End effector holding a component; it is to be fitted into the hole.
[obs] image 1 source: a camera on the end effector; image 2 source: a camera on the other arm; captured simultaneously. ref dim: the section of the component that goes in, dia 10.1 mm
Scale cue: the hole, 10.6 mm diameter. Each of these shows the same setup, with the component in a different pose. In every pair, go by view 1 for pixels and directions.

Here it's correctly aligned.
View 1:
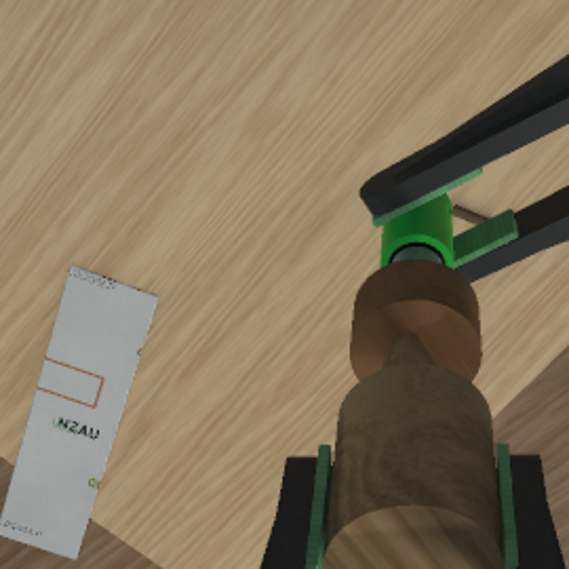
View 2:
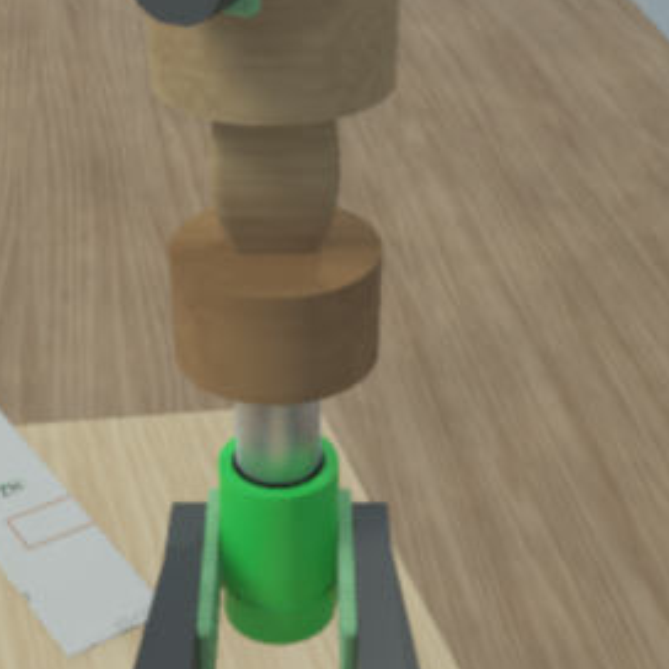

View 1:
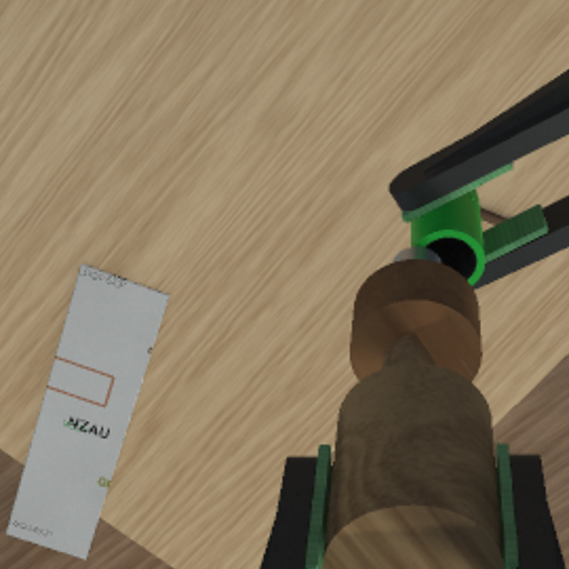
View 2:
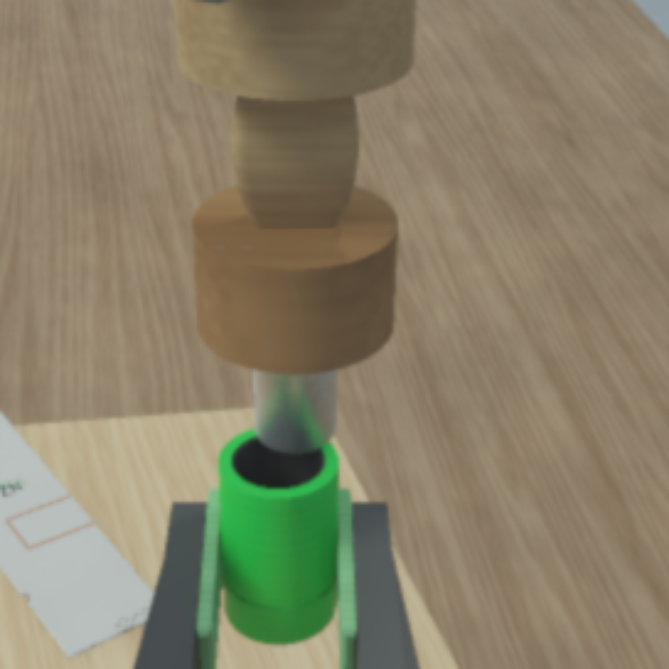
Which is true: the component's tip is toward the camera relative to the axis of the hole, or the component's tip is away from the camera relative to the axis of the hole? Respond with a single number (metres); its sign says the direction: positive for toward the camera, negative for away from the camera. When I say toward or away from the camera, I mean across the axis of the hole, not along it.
-0.0009
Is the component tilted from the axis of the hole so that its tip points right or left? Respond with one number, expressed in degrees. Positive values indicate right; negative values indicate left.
0
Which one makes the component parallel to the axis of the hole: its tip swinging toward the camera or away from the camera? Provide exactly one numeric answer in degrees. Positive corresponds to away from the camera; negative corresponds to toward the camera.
0
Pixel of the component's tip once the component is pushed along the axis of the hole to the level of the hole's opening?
(417, 266)
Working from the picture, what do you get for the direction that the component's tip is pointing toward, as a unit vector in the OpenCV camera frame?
[-0.01, -0.57, 0.82]

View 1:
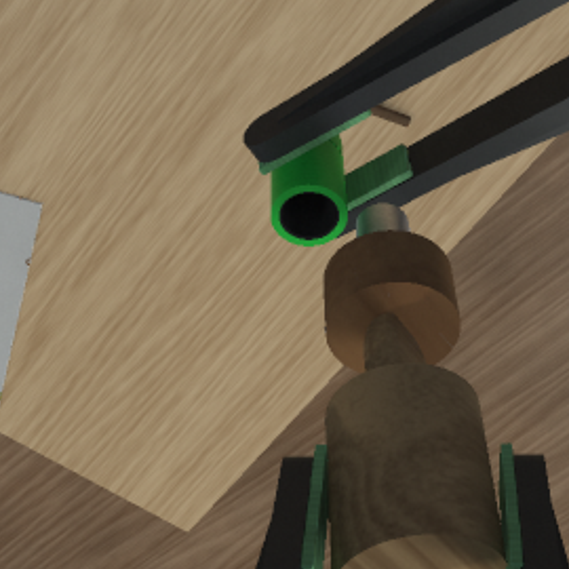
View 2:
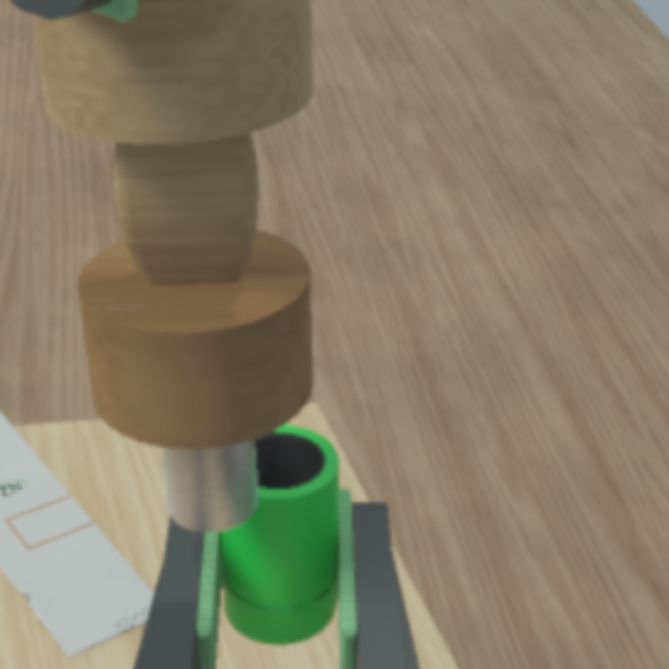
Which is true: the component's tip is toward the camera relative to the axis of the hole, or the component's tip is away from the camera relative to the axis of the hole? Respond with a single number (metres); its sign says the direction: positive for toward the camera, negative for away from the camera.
-0.0009
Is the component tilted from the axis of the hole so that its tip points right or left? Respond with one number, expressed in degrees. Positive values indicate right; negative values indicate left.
0
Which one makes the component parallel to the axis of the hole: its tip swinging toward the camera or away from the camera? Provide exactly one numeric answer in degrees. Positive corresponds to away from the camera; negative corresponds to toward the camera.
+2
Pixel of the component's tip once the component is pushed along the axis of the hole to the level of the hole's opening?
(380, 214)
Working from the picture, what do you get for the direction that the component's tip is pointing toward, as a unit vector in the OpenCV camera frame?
[-0.11, -0.71, 0.70]

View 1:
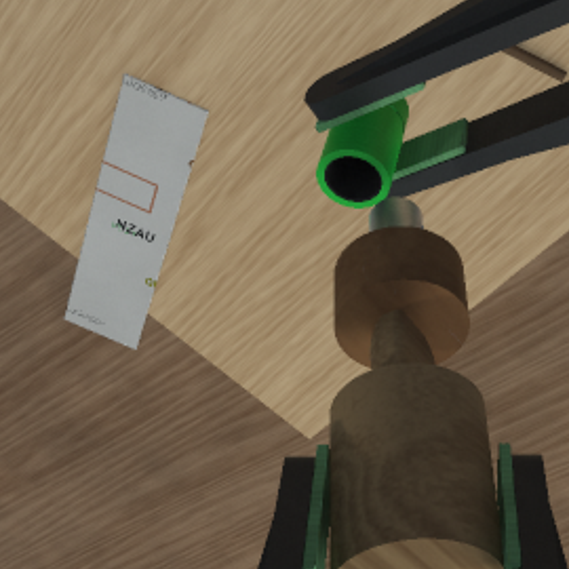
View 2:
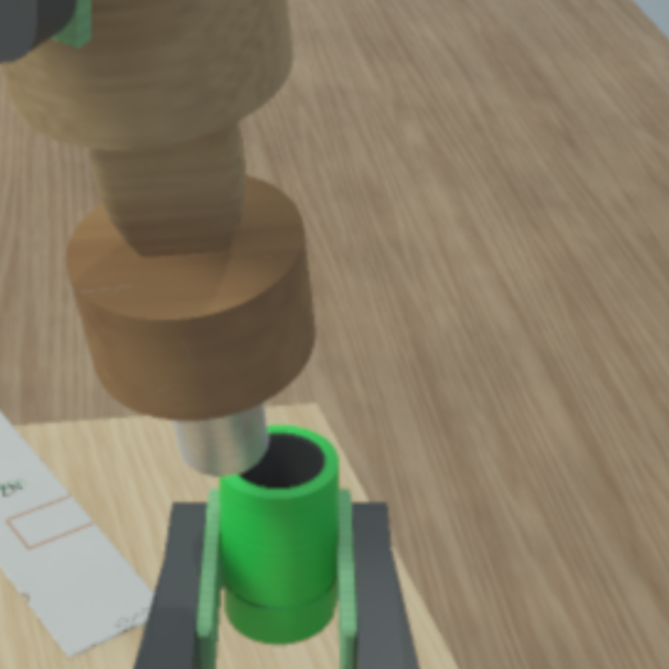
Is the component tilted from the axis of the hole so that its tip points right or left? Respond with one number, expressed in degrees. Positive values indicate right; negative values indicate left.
-11
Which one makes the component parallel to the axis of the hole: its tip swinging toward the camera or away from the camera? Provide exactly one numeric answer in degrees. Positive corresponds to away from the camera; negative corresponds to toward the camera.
-3
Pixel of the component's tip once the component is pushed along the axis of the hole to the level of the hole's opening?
(402, 189)
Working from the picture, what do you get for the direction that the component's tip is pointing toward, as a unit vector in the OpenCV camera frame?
[-0.07, -0.72, 0.69]

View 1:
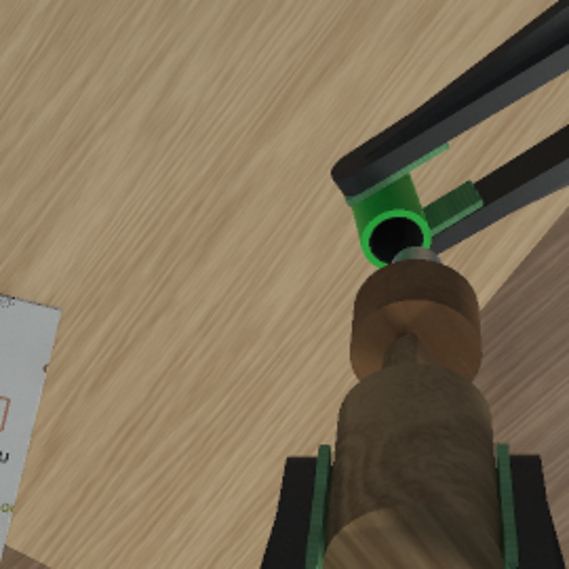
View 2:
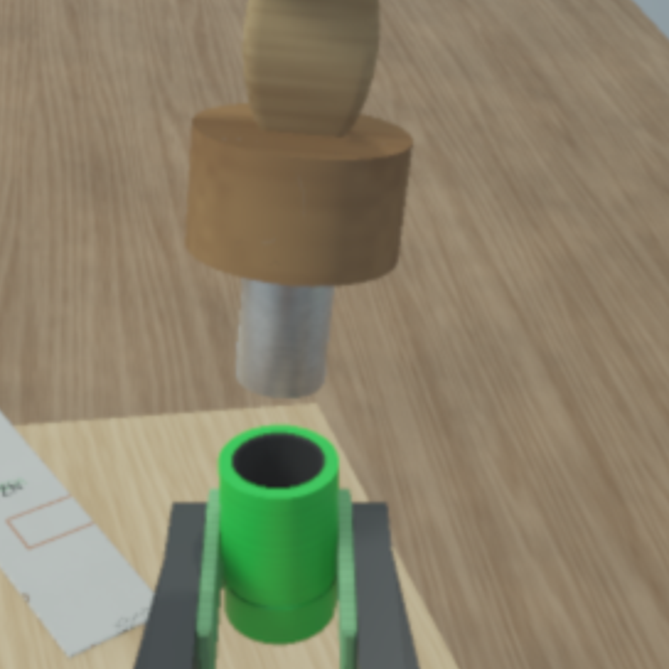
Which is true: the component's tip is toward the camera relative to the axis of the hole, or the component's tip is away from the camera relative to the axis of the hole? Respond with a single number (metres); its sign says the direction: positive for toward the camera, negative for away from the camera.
+0.0010
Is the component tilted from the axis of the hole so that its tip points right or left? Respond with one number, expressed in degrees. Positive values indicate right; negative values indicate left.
+10
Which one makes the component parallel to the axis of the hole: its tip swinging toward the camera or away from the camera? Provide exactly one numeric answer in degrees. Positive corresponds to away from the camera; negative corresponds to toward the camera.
-3
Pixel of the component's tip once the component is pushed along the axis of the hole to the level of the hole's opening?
(406, 233)
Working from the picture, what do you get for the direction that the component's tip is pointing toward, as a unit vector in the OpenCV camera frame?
[-0.01, -0.57, 0.82]
